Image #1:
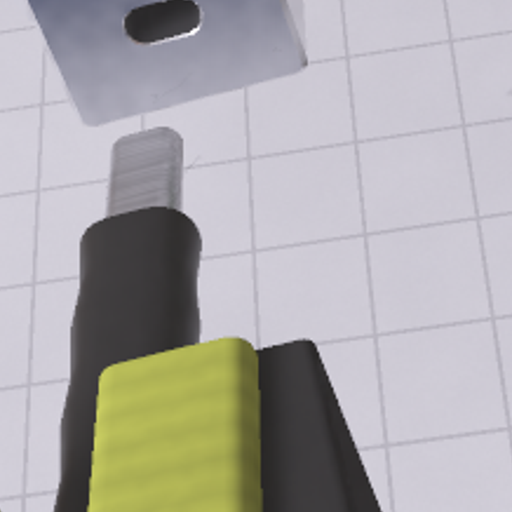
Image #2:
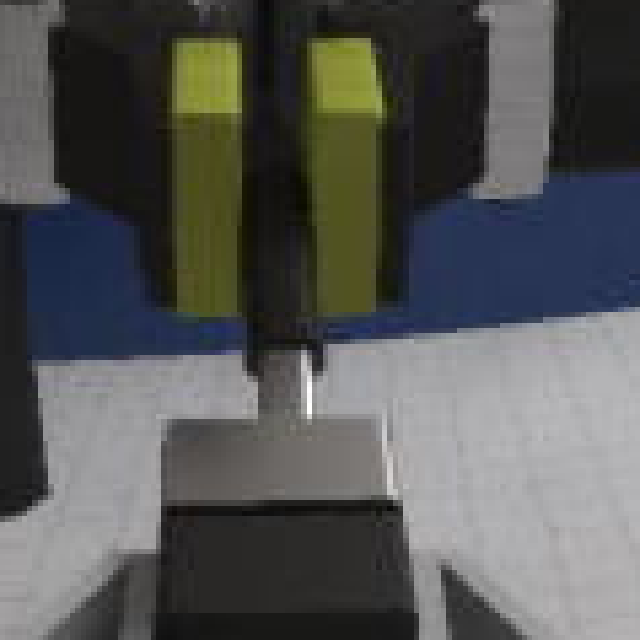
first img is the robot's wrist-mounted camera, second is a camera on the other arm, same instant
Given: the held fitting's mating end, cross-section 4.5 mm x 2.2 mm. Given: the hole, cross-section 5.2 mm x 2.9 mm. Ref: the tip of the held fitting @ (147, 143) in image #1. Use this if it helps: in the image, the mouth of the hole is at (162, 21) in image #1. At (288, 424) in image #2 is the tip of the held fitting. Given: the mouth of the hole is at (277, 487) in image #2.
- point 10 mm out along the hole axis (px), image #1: (157, 112)
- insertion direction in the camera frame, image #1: [-0.06, -0.54, 0.84]
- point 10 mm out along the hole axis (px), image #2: (273, 412)
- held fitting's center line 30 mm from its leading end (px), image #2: (277, 238)
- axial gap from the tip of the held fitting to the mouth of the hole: 10 mm
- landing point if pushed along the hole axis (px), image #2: (293, 503)
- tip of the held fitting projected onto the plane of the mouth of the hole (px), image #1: (153, 46)
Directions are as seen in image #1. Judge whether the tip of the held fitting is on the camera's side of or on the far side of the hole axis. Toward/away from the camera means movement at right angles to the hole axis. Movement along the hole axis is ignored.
far side
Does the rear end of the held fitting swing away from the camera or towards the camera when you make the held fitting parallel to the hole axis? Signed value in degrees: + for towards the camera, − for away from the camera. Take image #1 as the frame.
0
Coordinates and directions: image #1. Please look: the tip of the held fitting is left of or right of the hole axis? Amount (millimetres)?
left, 1 mm
